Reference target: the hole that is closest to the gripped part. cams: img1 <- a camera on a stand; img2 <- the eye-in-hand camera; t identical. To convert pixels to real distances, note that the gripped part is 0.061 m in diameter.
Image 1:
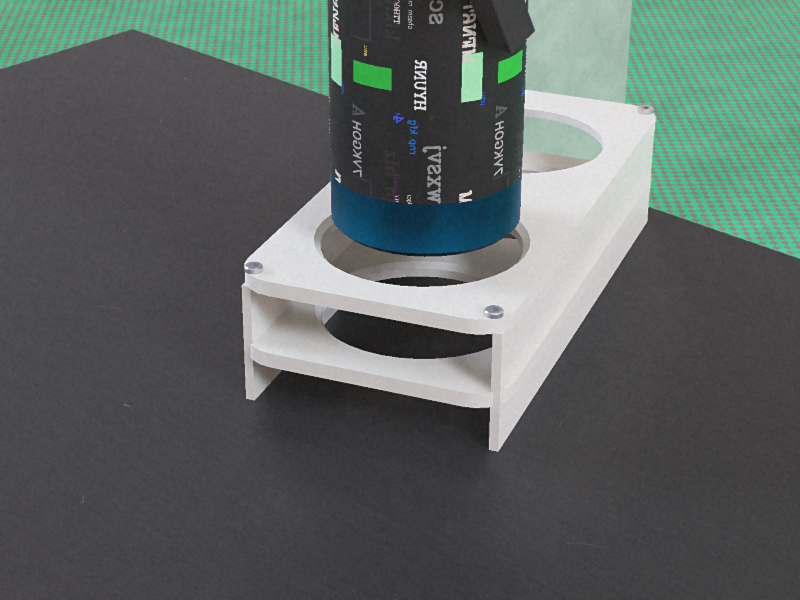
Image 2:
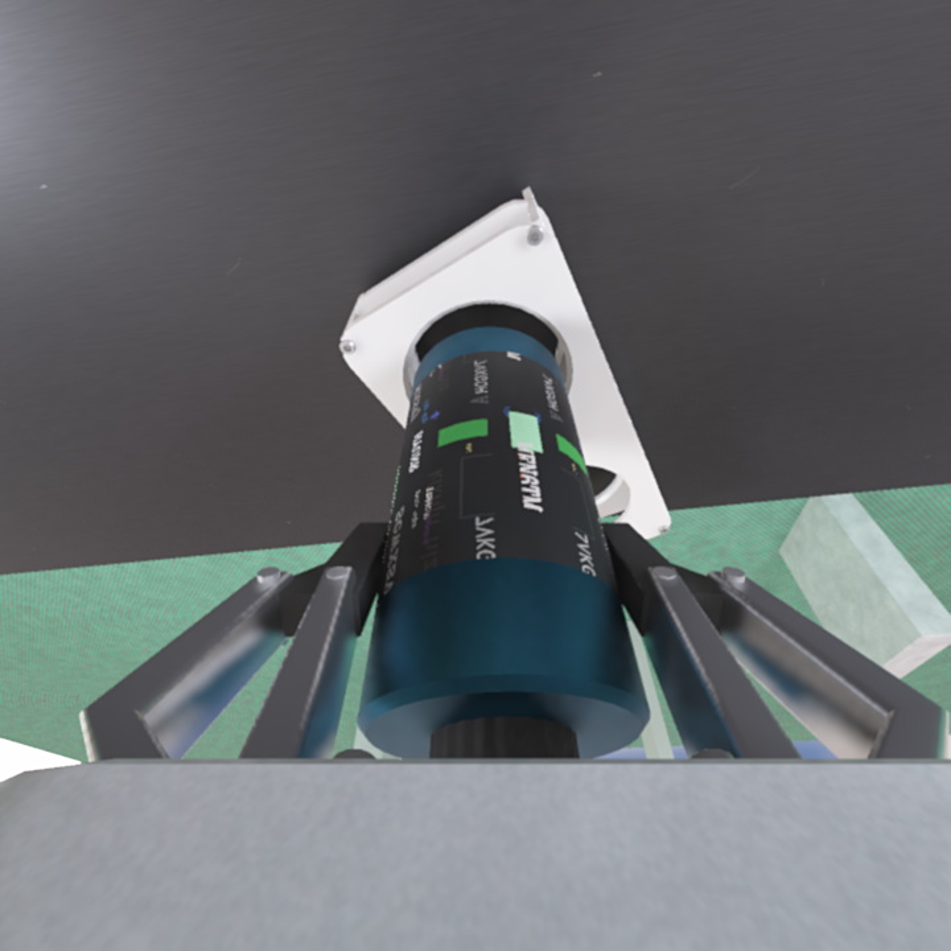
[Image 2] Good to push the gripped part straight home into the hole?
Yes. It's lined up and straight, so guide it straight in.
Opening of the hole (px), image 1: (422, 238)
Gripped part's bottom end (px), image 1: (425, 218)
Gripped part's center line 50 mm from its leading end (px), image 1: (427, 71)
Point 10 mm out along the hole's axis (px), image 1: (422, 209)
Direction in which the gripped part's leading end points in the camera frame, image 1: [0.00, 0.89, 0.46]
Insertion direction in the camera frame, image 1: [0.00, 0.89, 0.46]
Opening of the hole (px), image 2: (487, 382)
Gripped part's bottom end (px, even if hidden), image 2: (487, 395)
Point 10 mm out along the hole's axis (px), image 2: (488, 397)
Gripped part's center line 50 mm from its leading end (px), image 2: (491, 484)
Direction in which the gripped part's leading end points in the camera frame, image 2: [-0.01, -0.71, 0.70]
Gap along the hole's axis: 7 mm
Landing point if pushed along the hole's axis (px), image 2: (487, 385)
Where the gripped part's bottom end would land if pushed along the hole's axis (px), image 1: (425, 236)
